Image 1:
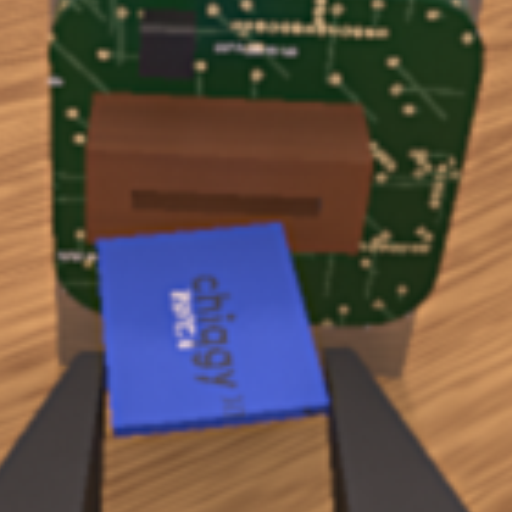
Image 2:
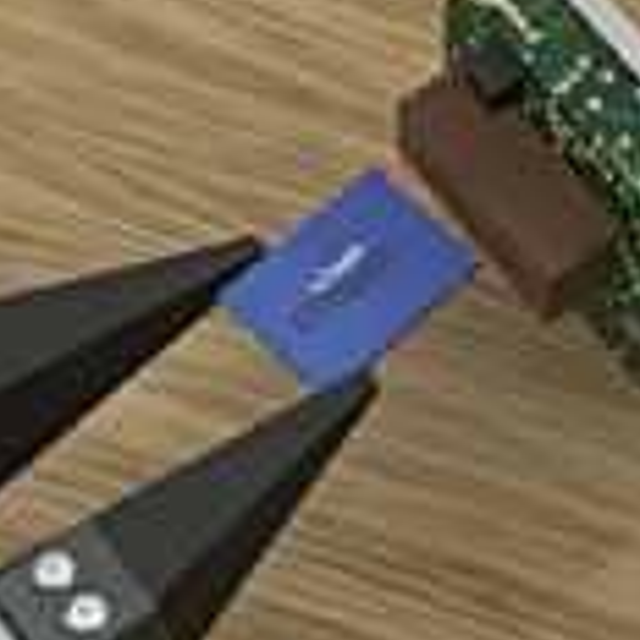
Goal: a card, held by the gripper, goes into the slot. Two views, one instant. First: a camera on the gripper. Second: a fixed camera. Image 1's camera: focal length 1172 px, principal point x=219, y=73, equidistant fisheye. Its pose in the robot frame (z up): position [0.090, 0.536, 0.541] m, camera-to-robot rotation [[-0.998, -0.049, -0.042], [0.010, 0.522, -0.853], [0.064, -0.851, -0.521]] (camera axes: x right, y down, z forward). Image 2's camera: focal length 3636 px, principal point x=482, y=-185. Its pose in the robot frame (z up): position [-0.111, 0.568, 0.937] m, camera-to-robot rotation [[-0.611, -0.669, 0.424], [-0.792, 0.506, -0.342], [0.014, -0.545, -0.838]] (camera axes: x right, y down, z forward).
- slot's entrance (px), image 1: x=226, y=204
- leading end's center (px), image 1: x=189, y=236
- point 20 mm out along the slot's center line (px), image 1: x=229, y=306
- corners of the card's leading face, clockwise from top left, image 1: x=97, y=239, x=280, y=221, x=280, y=234, x=98, y=251
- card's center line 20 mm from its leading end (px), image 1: x=208, y=345
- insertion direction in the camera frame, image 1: [-0.01, -0.52, 0.85]
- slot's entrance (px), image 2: x=470, y=214
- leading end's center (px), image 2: x=427, y=214
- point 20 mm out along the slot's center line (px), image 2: x=363, y=287
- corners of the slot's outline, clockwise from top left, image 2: x=420, y=150, x=522, y=270, x=521, y=279, x=420, y=160
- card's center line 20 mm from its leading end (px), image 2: x=331, y=298
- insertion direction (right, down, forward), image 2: [0.79, -0.51, 0.34]
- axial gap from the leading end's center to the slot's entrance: 4 mm
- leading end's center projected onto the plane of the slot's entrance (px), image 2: x=451, y=198
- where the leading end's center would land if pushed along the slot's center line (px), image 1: x=189, y=215
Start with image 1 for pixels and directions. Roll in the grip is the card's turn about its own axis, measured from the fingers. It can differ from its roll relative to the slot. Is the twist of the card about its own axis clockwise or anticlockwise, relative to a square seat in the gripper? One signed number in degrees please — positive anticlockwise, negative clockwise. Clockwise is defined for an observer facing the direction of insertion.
0
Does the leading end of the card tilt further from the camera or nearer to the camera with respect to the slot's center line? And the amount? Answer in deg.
1 degree nearer
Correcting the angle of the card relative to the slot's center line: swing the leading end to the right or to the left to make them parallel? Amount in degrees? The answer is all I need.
7 degrees right
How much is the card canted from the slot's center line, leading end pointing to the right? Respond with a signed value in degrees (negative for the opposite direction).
-7
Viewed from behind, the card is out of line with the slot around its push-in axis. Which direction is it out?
Counterclockwise
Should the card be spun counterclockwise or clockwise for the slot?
Clockwise
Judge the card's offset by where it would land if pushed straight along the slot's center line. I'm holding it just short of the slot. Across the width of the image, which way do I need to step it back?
To the right.
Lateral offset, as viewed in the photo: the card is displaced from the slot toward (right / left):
Left
